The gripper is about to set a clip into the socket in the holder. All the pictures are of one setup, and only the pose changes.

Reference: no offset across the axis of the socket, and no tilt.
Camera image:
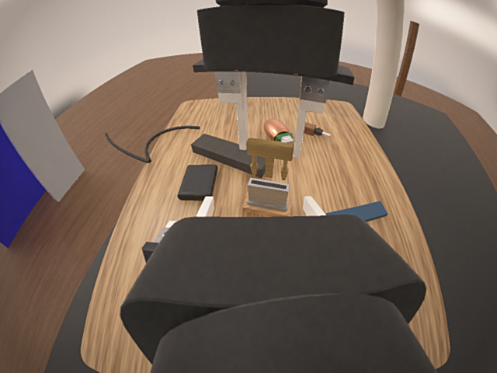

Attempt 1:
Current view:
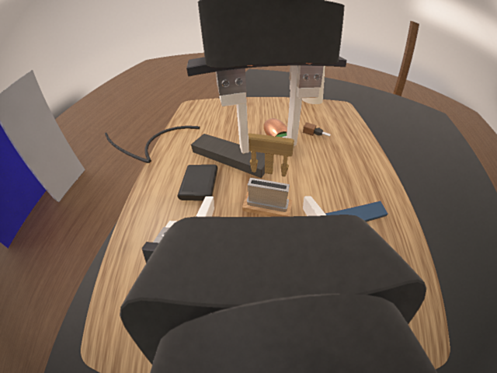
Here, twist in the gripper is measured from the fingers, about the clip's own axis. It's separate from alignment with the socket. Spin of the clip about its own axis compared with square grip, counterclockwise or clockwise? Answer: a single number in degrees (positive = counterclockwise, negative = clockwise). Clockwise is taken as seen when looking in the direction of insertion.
-27
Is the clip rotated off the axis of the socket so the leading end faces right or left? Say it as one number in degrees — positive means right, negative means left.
0
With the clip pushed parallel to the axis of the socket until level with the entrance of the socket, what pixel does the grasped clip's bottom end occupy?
(268, 184)
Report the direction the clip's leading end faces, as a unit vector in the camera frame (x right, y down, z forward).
[0.05, 0.66, 0.75]

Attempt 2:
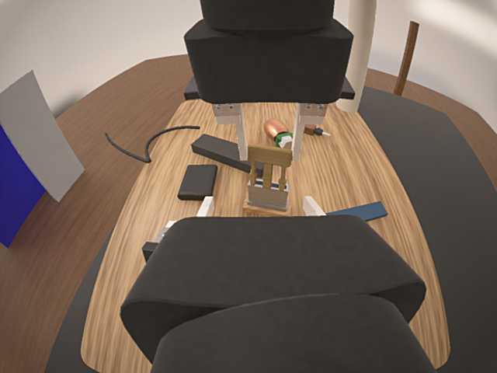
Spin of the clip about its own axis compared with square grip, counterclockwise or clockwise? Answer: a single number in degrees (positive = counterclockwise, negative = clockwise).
-19
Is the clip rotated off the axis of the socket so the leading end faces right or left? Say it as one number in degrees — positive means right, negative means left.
-2
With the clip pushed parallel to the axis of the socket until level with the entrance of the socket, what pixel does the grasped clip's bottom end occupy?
(266, 192)
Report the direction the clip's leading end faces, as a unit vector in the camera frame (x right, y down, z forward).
[-0.03, 0.89, 0.46]
